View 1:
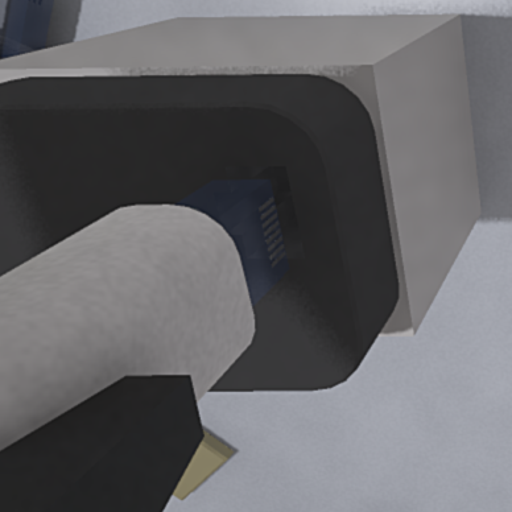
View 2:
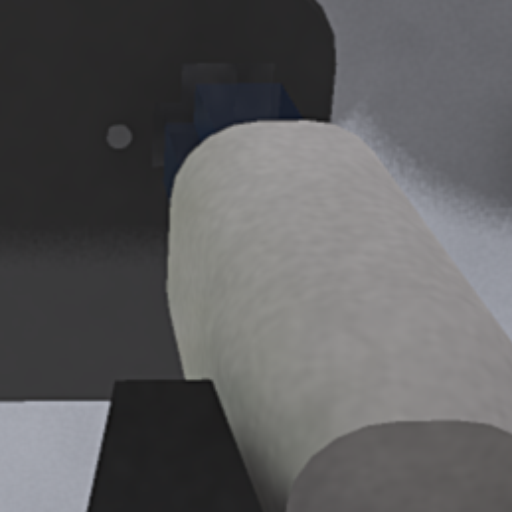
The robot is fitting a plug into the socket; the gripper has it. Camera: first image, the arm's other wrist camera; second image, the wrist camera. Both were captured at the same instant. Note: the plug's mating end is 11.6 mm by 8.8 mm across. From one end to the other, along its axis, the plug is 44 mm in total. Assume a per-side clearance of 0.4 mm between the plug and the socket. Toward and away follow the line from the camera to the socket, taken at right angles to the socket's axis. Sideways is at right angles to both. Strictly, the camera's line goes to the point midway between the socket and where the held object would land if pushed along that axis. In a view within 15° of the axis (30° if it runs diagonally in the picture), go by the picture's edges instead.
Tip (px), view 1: (253, 224)
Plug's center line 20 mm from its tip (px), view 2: (288, 278)
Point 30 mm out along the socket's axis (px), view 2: (309, 335)
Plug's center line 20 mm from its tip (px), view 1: (149, 309)
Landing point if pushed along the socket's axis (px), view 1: (267, 213)
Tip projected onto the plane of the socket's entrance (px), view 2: (226, 133)
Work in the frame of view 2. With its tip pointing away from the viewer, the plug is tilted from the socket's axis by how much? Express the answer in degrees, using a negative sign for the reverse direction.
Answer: 0
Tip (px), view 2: (233, 151)
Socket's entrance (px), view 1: (266, 213)
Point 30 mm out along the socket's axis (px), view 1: (99, 347)
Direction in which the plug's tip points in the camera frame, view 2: [0.00, -0.38, 0.92]
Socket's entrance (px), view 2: (224, 134)
